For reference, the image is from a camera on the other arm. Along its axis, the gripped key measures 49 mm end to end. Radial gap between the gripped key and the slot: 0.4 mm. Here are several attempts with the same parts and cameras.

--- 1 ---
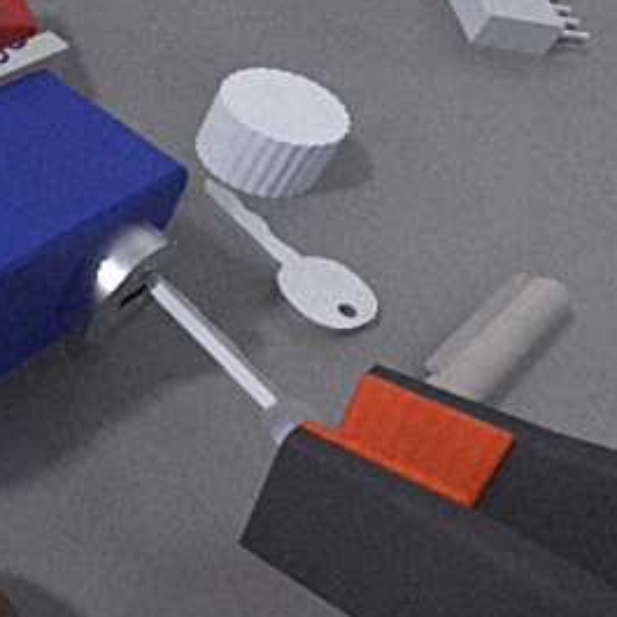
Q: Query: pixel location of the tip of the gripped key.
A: (151, 277)
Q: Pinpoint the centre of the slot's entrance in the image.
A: (133, 295)
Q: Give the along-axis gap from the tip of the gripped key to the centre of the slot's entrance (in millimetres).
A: 0.4 mm

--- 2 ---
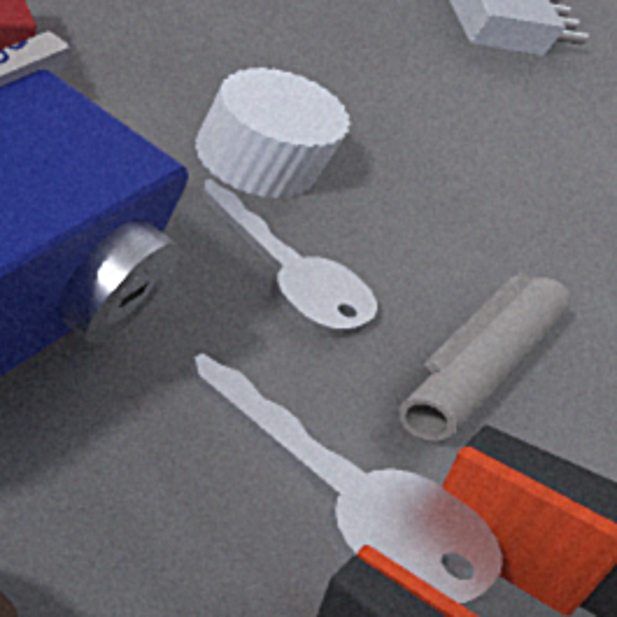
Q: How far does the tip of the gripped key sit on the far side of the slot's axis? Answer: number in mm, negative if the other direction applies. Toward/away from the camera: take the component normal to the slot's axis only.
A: -1.0
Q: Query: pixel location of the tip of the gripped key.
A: (196, 360)
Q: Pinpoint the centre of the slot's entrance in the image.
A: (133, 295)
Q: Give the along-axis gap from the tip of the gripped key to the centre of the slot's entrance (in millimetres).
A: 15.4 mm

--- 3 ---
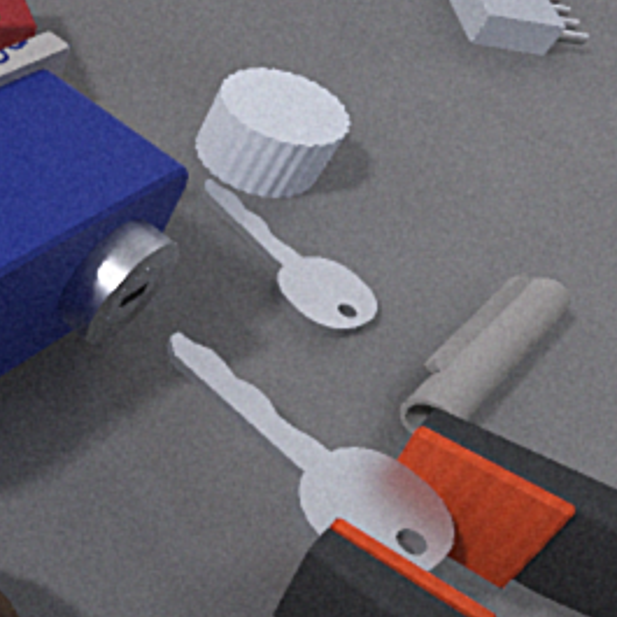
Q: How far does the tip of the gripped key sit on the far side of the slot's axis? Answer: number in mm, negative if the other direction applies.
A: 0.3
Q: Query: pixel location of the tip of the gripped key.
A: (172, 338)
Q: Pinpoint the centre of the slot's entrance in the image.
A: (133, 295)
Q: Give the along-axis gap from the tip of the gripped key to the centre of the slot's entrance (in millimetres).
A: 9.9 mm

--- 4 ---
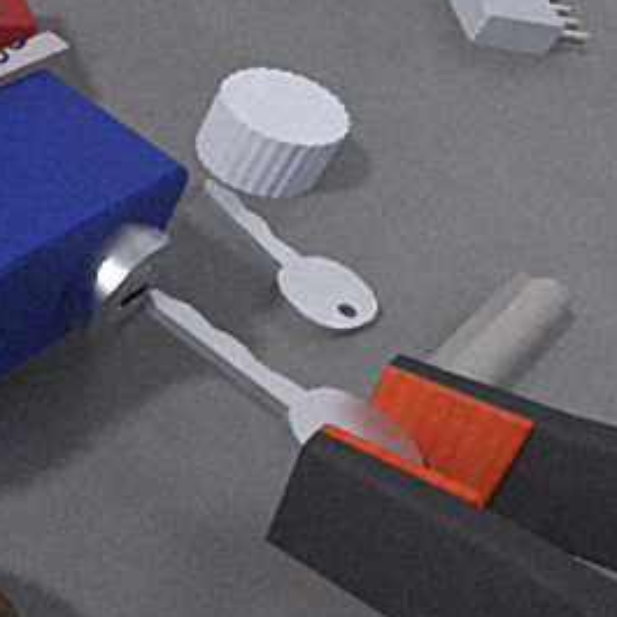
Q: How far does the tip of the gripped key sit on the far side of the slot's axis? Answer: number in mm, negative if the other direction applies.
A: 2.8
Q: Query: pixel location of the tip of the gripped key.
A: (149, 294)
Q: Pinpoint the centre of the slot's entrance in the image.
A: (133, 295)
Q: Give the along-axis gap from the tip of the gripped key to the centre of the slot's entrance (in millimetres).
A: 1.3 mm

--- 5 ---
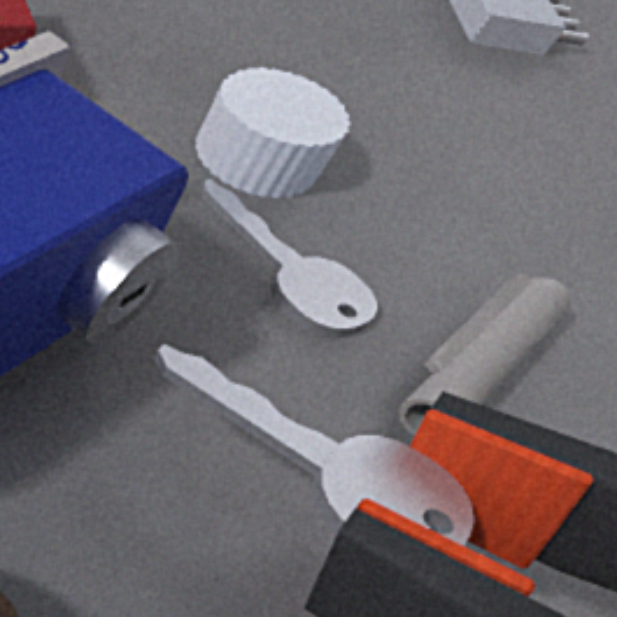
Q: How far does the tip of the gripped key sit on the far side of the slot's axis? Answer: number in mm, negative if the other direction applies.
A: -3.5
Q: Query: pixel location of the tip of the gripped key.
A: (159, 351)
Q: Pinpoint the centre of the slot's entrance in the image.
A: (133, 295)
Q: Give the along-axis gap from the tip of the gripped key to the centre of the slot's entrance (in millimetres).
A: 10.6 mm

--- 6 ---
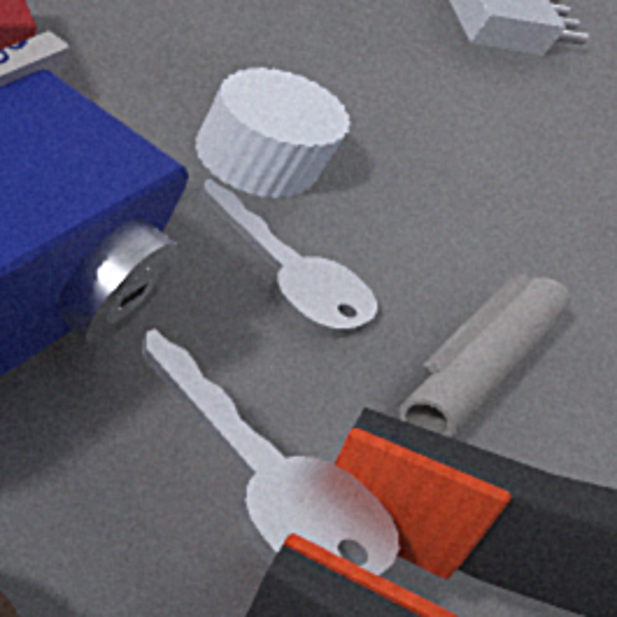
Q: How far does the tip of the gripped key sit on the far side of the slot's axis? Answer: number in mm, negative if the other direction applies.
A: -0.4
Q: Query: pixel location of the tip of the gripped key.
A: (148, 335)
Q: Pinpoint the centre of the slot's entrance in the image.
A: (133, 295)
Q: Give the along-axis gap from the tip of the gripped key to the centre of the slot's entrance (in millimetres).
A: 6.7 mm

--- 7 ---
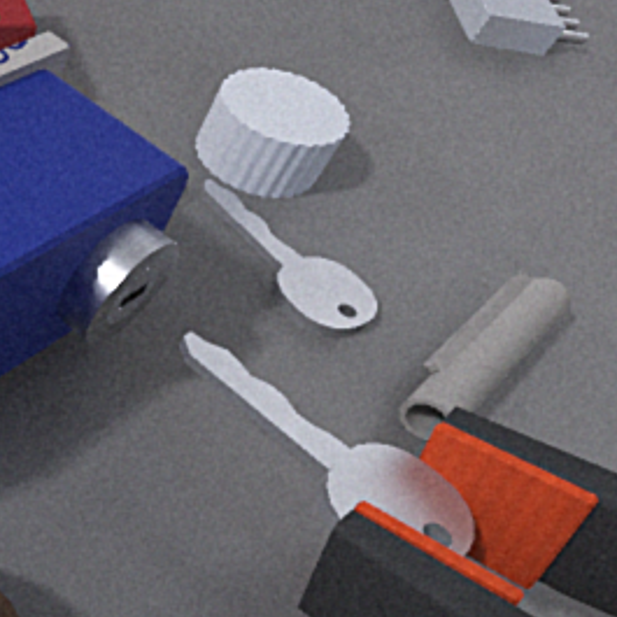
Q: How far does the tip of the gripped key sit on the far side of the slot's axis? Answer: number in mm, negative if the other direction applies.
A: 0.0
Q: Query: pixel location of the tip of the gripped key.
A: (184, 338)
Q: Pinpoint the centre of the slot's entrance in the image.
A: (133, 295)
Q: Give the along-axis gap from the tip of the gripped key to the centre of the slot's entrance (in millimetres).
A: 11.4 mm

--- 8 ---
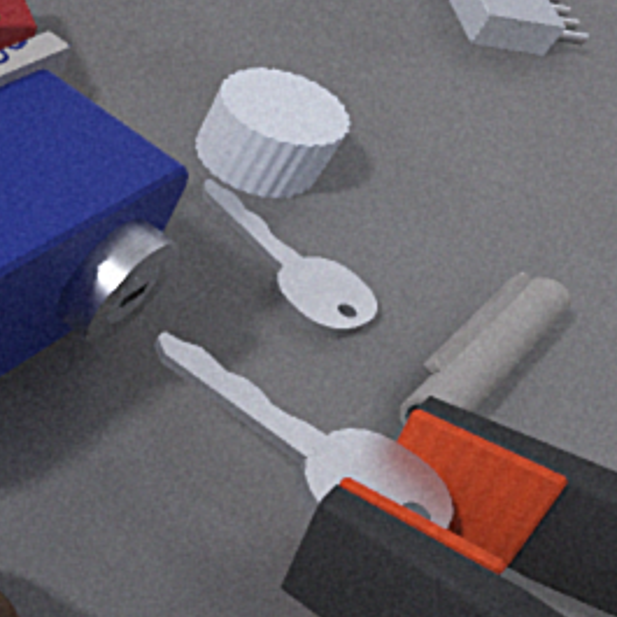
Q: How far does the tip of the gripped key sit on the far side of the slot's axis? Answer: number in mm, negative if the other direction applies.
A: 1.3
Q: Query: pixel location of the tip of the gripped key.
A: (159, 338)
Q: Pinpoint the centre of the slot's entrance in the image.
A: (133, 295)
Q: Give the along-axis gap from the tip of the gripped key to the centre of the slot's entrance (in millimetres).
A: 8.0 mm
